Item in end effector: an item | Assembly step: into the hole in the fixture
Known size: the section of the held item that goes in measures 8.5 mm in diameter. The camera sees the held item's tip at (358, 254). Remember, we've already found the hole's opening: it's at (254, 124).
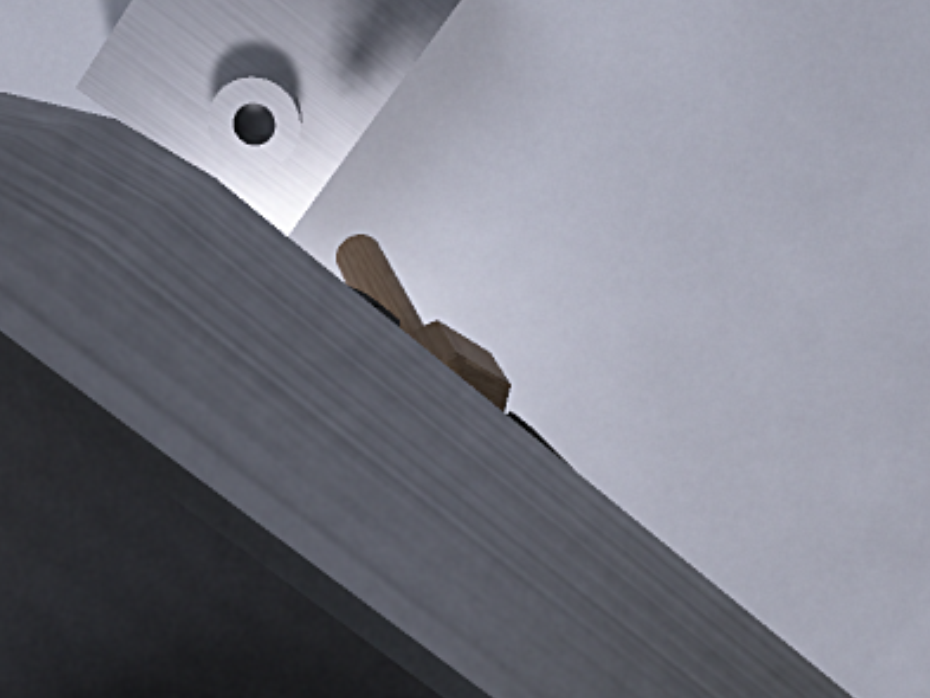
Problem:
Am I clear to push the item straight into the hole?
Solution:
Not yet. Swing the item's tail end 11 degrees to the left and 10 degrees toward the top of the picture, pivoting on its tip. Shift the item 20.2 mm to the left and 16.9 mm toward the top of the picture. Then slide it straight in.

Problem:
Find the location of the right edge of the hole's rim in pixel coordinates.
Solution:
(275, 124)

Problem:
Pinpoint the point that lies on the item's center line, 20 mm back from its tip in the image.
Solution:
(384, 305)

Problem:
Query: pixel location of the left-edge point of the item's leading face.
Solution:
(337, 257)

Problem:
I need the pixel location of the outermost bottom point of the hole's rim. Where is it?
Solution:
(255, 145)

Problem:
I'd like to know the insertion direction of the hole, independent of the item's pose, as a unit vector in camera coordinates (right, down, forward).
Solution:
[-0.10, -0.39, 0.92]

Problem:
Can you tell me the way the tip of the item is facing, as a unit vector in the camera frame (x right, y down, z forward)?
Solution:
[-0.28, -0.53, 0.80]

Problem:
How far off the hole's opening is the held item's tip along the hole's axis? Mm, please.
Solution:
Can't tell exactly when looking along the axis: roughly 26 to 51 mm. A look from the side would settle it.

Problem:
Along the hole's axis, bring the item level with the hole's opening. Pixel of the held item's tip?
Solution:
(352, 201)
